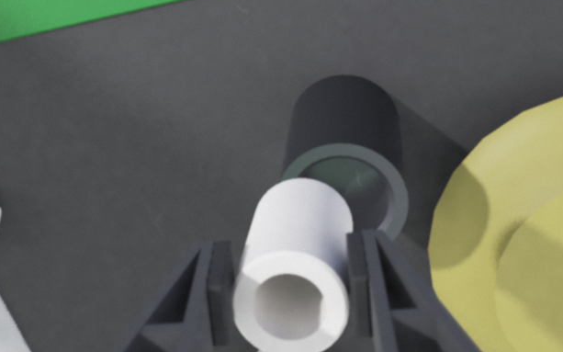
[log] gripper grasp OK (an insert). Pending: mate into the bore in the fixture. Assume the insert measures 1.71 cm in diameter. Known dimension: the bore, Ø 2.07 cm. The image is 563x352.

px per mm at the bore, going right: 4.6
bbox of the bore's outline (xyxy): [294, 160, 389, 244]
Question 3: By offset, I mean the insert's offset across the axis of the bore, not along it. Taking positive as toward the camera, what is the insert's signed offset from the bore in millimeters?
+15.1 mm
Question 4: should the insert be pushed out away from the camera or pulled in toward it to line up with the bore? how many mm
pushed out away from the camera, 15.1 mm
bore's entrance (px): (341, 203)
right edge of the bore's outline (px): (389, 207)
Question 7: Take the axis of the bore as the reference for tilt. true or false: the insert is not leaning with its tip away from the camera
false
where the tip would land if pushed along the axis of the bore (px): (313, 138)
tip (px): (303, 224)
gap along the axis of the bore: 37.4 mm
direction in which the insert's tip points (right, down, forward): [0.12, -0.26, 0.96]
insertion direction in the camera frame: [0.11, -0.35, 0.93]
